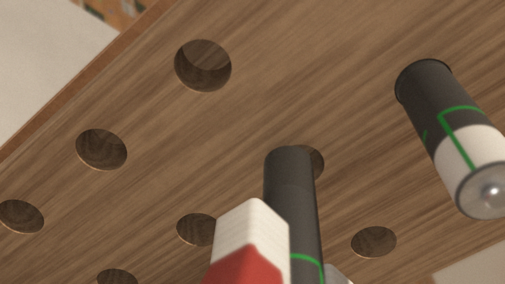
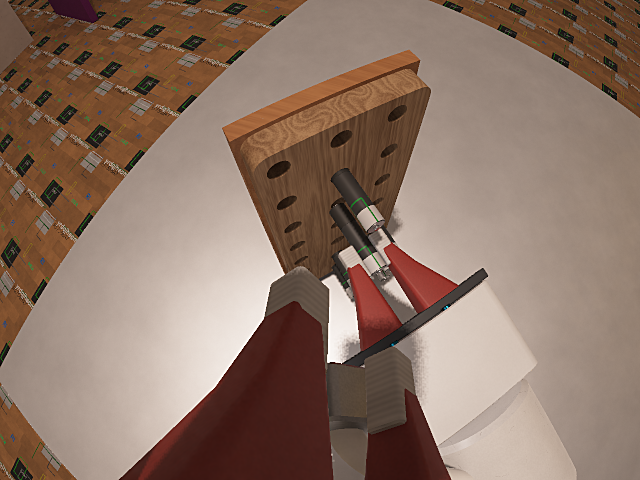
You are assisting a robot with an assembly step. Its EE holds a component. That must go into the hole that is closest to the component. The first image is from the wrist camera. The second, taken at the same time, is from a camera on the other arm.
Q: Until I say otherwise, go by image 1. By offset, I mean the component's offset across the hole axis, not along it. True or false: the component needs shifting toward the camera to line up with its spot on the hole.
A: False
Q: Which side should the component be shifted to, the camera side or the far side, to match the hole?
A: The far side, 2 mm.
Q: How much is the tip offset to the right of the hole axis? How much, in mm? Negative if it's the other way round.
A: -2
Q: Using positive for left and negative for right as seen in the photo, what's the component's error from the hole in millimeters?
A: +2 mm
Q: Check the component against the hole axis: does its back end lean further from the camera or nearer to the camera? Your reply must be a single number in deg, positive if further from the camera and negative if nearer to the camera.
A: 3
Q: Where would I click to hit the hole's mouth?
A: (298, 165)
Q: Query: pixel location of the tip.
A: (288, 164)
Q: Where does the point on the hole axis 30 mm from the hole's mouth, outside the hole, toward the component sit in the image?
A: (310, 273)
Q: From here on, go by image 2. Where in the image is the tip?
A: (336, 208)
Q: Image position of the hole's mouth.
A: (339, 202)
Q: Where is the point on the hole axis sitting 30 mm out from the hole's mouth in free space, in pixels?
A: (367, 244)
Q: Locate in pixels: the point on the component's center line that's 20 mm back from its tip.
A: (355, 235)
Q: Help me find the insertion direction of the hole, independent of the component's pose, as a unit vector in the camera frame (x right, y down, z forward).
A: [-0.50, -0.80, 0.33]
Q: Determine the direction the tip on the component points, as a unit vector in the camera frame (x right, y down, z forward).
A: [-0.52, -0.81, 0.28]
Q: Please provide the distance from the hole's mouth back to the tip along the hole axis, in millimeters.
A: 2
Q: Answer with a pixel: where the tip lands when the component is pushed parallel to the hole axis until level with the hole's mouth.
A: (334, 205)
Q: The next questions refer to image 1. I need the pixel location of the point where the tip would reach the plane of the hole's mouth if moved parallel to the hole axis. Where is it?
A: (287, 159)
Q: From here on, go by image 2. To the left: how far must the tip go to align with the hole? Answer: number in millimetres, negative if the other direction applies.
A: -3
